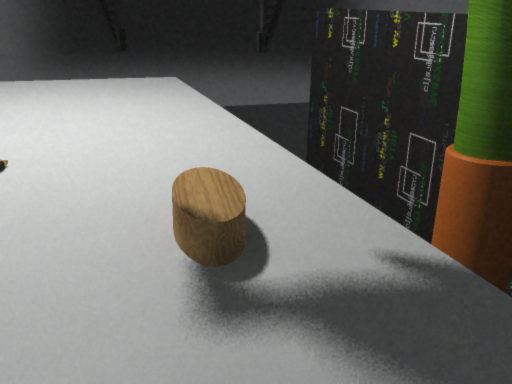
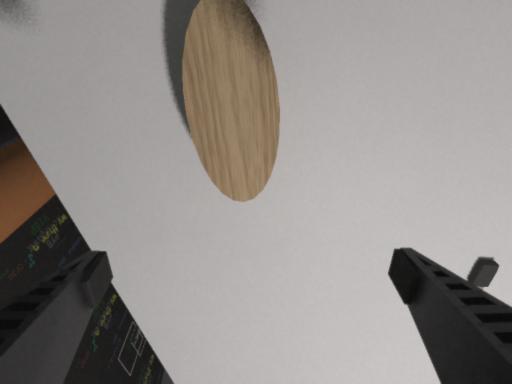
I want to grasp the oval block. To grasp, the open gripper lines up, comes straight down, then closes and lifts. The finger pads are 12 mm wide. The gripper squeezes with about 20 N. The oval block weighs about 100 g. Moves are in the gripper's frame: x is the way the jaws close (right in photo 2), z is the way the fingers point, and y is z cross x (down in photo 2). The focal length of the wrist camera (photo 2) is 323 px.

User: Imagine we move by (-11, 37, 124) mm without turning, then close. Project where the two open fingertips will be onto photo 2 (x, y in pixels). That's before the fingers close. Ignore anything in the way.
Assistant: (170, 190) and (302, 189)

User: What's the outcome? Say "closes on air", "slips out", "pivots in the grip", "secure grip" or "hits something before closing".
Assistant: slips out
